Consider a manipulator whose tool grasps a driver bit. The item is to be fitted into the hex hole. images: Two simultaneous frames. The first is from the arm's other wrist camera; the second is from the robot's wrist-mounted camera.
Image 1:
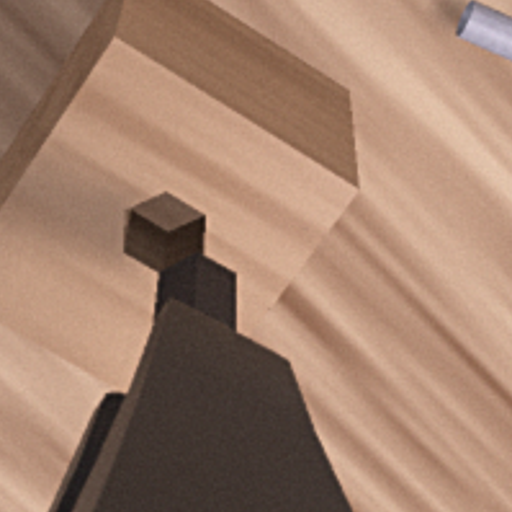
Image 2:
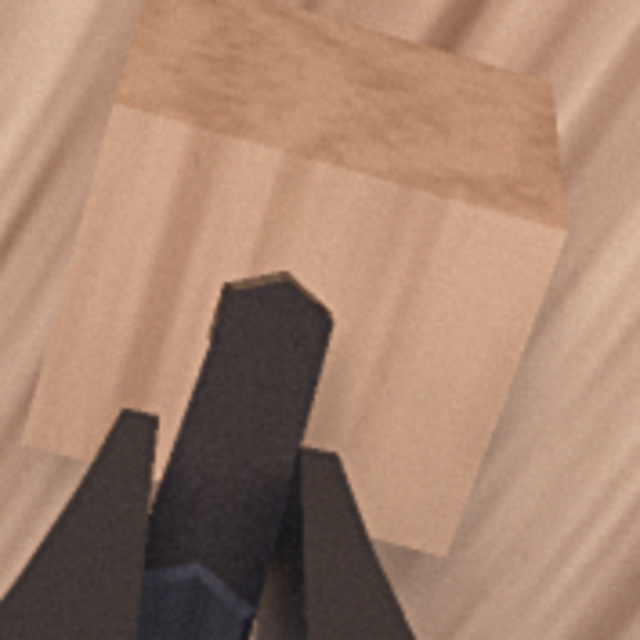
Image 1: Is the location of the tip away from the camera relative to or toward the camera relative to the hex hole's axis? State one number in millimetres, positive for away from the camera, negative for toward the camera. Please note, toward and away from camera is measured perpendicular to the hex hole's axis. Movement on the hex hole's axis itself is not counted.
2
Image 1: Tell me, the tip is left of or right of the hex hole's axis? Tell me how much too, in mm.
4 mm right
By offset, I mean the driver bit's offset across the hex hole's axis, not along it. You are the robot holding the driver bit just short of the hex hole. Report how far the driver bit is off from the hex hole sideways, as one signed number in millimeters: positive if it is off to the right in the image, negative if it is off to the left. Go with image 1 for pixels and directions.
+4 mm
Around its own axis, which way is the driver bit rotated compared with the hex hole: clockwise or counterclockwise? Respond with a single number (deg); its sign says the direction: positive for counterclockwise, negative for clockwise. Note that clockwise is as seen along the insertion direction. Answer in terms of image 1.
3
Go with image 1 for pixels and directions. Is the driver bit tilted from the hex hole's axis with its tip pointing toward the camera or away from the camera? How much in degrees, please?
5° away
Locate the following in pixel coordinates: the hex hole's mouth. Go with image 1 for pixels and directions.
[164, 234]
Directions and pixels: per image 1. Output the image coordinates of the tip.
[197, 291]
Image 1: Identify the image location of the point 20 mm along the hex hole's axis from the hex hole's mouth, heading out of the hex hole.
[151, 328]
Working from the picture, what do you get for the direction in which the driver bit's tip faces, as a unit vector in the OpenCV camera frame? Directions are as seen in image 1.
[-0.03, -0.35, 0.94]
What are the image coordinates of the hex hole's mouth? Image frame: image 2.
[269, 326]
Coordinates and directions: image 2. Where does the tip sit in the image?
[275, 330]
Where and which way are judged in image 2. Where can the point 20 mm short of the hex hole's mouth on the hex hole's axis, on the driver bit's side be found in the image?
[250, 468]
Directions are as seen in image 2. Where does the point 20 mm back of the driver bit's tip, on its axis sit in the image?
[228, 482]
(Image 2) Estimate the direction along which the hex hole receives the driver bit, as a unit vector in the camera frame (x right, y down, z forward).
[0.03, -0.46, 0.89]
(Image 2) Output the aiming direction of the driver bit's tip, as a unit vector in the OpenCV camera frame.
[0.12, -0.46, 0.88]
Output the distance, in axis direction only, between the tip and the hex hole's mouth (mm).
8
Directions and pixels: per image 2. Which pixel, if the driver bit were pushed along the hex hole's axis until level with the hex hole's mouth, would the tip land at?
[282, 275]
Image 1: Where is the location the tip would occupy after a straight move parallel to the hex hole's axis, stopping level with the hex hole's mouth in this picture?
[201, 253]
